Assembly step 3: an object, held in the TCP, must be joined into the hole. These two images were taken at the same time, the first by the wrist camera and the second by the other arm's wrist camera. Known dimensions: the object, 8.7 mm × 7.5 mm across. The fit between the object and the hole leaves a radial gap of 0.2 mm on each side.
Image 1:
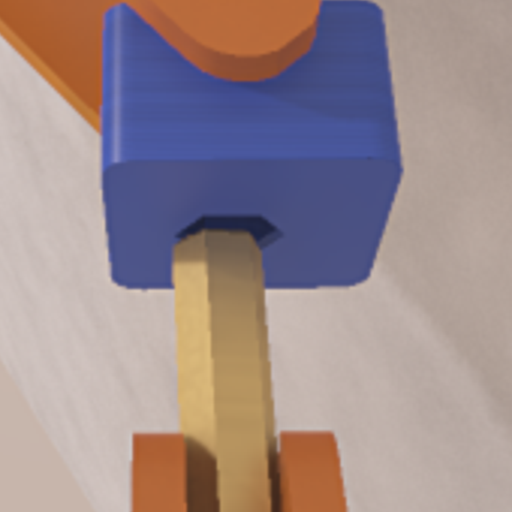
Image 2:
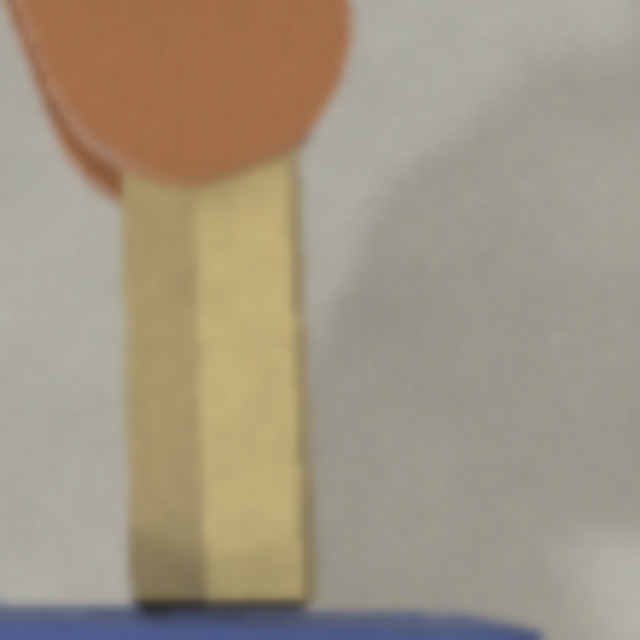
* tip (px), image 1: (216, 244)
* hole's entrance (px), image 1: (230, 235)
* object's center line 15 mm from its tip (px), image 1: (226, 403)
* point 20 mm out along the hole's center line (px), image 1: (239, 456)
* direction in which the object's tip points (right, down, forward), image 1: [-0.03, -0.80, 0.60]
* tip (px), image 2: (225, 611)
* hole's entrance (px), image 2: (190, 616)
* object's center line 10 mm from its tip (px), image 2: (218, 378)
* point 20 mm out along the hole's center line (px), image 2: (190, 164)
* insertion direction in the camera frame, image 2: [-0.02, 0.97, -0.24]
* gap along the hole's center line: 0.3 mm
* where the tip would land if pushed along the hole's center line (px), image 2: (225, 618)
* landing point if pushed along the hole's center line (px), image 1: (216, 241)

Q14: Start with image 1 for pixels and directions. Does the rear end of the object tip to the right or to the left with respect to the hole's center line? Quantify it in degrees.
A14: 1.3° right

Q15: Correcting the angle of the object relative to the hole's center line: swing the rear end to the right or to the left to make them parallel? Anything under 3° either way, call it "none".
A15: none

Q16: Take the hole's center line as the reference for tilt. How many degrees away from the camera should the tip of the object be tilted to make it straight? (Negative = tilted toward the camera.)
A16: -1.5°

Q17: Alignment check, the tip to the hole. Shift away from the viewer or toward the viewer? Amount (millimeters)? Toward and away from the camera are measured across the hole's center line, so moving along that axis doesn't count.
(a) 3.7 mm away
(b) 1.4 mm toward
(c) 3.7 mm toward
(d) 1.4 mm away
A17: b

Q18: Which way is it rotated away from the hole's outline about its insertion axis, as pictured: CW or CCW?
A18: CW

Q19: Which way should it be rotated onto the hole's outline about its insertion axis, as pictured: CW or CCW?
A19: CCW

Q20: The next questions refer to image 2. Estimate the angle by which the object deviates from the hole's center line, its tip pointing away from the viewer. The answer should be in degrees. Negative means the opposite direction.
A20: -1.2

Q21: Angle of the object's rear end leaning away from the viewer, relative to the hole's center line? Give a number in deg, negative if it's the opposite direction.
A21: 1.2
